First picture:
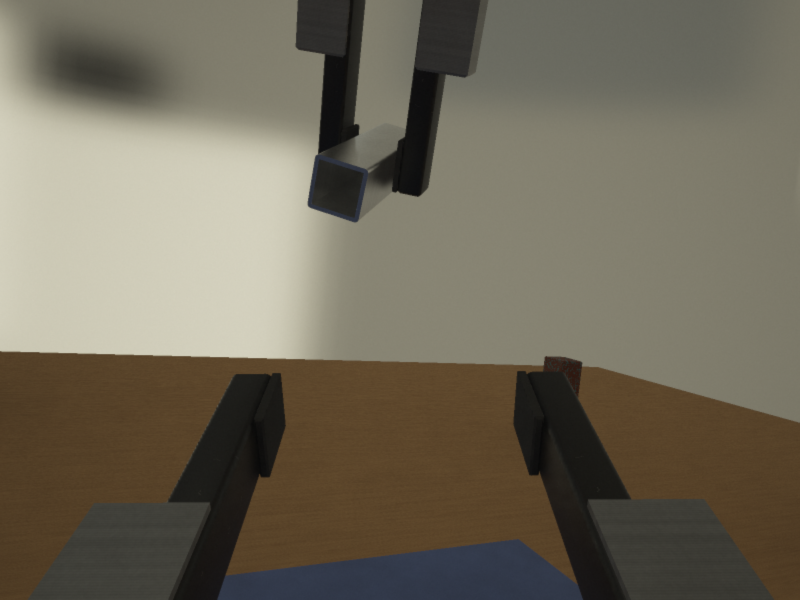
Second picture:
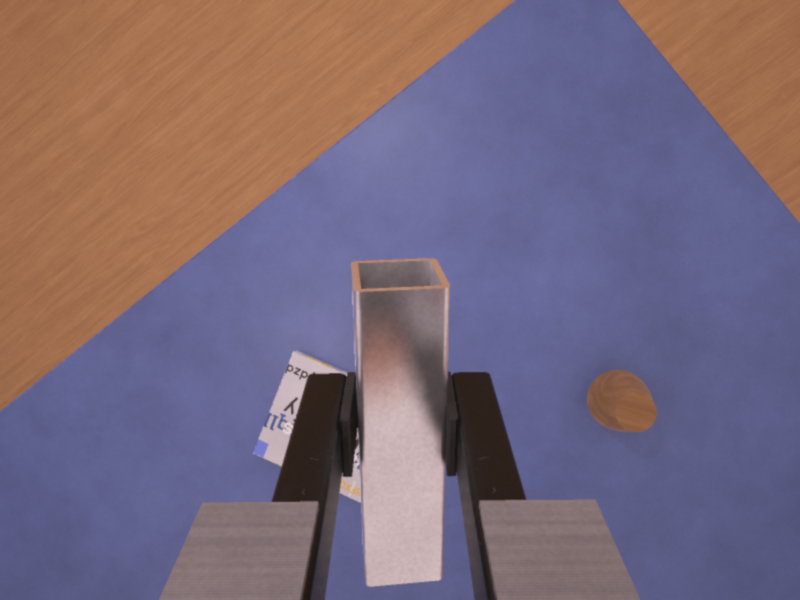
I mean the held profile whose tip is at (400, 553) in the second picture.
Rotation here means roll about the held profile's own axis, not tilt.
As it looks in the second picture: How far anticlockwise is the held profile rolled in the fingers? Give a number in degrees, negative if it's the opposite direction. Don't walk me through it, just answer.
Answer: 6
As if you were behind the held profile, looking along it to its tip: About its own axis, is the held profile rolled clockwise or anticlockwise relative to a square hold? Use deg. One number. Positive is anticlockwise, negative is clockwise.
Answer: 6
